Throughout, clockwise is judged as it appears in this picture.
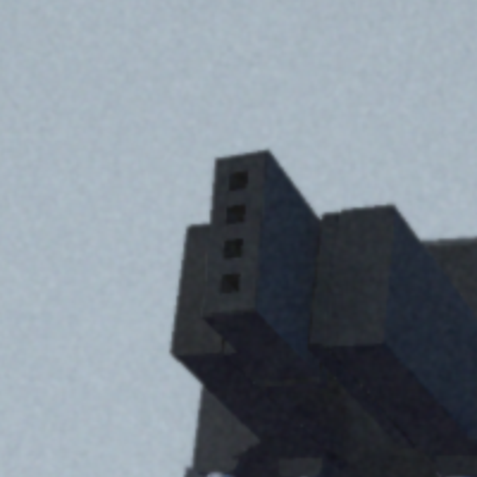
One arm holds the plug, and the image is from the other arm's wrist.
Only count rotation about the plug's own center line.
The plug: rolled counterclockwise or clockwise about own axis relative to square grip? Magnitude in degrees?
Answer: counterclockwise, 3 degrees
